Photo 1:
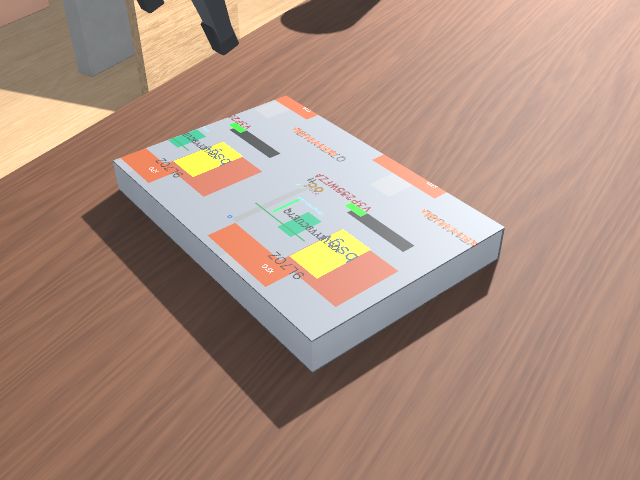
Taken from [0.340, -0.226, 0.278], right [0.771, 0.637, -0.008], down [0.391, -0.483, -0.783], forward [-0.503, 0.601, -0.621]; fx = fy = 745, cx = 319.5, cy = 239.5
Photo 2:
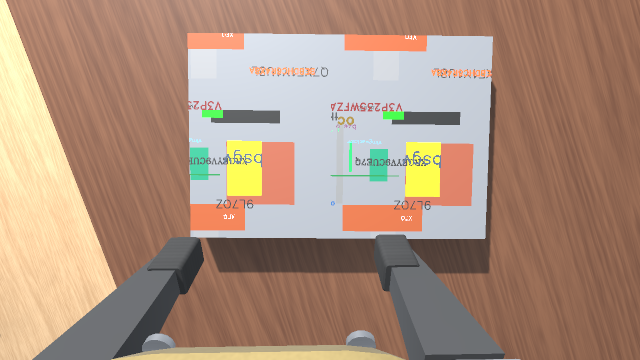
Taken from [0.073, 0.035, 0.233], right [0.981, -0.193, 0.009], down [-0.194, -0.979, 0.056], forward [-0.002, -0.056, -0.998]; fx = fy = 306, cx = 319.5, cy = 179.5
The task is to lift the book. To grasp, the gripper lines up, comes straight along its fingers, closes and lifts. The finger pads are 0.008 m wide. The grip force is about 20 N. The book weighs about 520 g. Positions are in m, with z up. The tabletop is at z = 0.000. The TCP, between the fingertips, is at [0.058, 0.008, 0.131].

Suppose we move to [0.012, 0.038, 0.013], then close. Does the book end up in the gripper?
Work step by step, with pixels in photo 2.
Open fingertips: [192, 175] and [272, 174]
Their height above the table: 0.013 m
Way in: a finger hits the book at [283, 187].
Answer: No.

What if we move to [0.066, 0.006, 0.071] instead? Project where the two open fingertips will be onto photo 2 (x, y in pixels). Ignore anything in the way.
[260, 219] and [368, 218]
